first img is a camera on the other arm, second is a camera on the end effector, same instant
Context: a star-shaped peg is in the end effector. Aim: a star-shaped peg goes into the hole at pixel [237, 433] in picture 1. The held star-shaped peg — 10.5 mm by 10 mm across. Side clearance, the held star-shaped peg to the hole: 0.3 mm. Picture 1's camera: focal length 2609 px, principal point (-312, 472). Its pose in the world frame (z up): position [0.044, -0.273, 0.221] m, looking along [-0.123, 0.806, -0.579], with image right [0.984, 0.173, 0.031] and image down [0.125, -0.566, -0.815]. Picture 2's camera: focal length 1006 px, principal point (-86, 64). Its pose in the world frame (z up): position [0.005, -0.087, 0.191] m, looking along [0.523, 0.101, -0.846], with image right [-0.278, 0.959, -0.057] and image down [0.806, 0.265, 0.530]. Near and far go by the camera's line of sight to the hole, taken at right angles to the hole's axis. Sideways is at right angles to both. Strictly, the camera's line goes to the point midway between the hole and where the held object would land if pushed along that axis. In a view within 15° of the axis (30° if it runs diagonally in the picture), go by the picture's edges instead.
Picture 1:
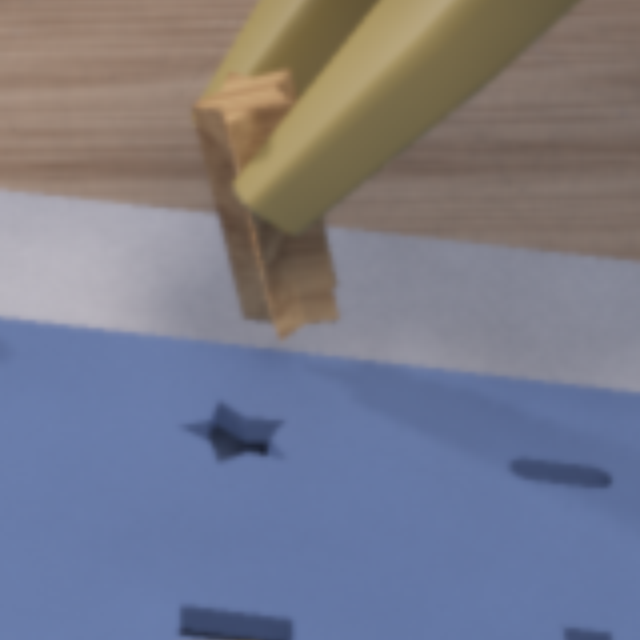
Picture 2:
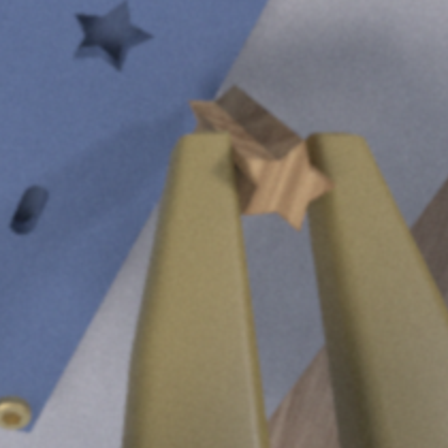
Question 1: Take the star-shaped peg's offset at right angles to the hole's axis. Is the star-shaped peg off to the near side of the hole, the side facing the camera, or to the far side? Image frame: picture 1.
far

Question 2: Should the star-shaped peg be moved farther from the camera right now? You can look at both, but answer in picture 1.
No

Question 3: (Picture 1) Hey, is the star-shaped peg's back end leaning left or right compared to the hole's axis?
Left

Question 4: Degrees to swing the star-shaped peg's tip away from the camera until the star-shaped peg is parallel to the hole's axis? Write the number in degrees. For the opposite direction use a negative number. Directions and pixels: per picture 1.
-7

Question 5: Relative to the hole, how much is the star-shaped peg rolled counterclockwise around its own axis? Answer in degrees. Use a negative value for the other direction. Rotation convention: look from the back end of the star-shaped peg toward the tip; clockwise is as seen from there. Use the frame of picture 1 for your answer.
1

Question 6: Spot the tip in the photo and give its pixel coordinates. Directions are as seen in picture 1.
(296, 311)

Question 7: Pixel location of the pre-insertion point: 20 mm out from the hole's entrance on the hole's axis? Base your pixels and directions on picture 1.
(269, 263)

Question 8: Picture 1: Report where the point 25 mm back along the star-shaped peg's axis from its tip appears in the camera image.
(249, 110)

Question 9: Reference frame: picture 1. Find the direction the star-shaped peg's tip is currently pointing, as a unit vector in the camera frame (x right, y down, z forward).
[0.32, 0.76, 0.56]

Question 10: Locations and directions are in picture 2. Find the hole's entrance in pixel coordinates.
(109, 36)

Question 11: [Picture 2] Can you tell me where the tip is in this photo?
(220, 122)

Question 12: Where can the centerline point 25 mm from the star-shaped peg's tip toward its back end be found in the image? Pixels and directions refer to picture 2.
(280, 181)

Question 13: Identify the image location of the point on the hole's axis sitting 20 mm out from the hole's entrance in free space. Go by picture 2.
(127, 123)

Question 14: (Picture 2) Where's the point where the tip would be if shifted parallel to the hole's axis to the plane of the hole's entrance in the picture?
(213, 102)

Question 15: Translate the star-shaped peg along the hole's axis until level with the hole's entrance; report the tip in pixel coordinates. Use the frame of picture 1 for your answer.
(289, 349)
